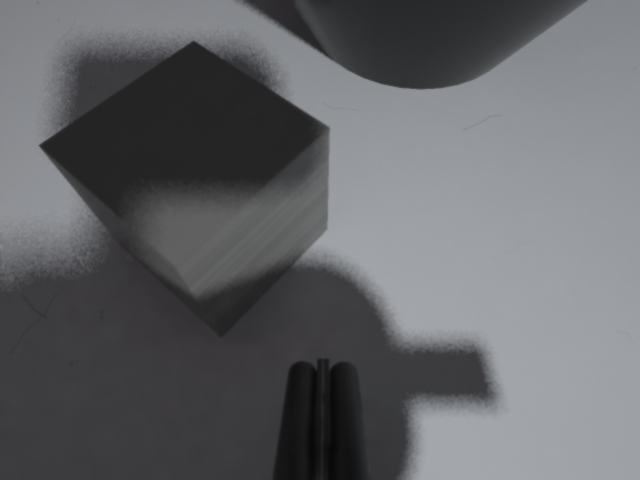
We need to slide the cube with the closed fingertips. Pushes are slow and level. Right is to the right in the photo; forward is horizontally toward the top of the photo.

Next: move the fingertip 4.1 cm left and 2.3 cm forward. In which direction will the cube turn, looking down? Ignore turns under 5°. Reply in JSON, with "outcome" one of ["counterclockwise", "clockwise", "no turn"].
{"outcome": "clockwise"}
